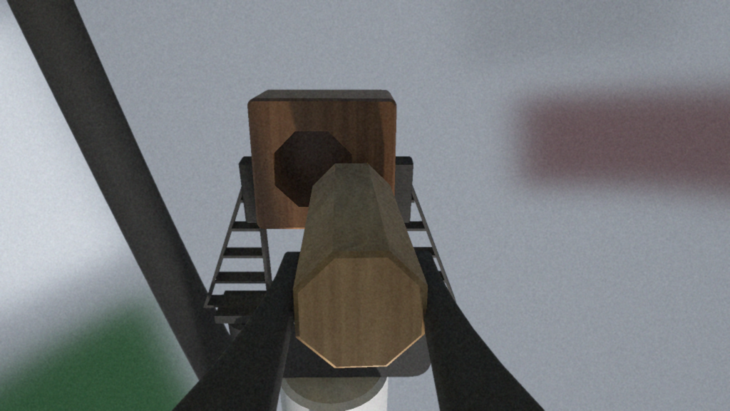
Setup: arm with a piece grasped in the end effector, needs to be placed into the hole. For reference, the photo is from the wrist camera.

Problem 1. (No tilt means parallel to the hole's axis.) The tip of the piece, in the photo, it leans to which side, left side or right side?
left

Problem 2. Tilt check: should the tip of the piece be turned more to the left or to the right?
right

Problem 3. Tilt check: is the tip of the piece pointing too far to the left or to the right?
left

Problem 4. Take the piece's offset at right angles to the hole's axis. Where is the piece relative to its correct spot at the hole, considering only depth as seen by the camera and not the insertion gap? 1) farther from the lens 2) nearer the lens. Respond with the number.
1

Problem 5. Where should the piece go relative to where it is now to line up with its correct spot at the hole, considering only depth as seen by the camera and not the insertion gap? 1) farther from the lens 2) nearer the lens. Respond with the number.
2

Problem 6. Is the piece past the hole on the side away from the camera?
Yes

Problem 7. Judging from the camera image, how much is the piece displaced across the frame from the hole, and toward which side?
18.0 mm toward the right

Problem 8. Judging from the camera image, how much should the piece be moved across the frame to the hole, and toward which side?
18.0 mm toward the left

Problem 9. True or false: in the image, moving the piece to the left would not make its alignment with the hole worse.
True

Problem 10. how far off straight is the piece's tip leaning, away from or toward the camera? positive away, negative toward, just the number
+2°

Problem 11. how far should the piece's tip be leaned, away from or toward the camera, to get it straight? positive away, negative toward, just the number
-2°
